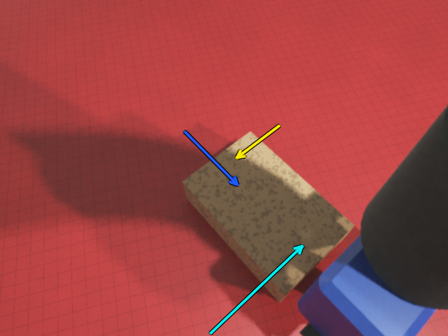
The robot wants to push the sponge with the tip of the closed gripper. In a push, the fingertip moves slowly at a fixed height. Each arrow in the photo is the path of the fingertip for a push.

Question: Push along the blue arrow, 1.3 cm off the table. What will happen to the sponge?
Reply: It slides along with almost no turn.
